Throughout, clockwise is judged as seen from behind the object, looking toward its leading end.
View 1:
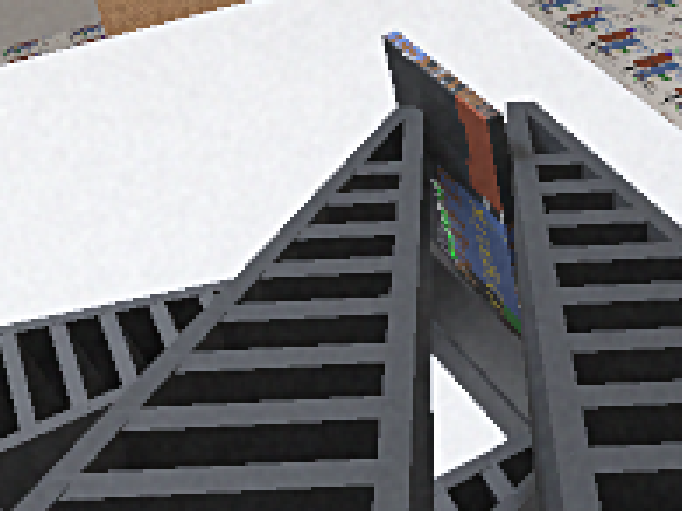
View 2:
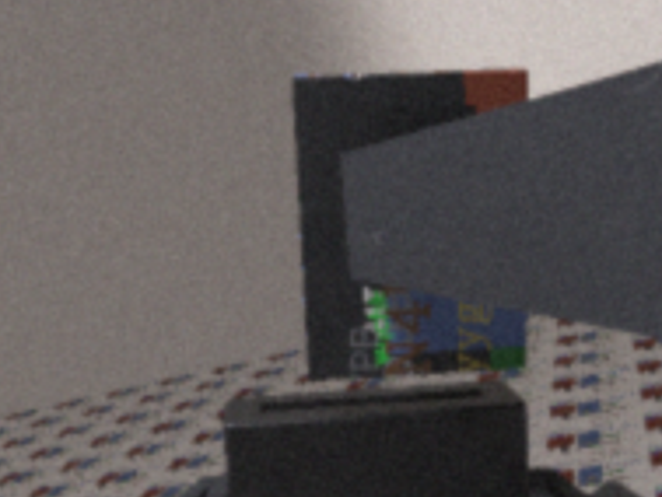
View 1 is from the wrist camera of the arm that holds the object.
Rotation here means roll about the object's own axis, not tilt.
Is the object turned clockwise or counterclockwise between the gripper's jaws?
counterclockwise

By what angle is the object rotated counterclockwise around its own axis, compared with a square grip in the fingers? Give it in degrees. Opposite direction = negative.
30
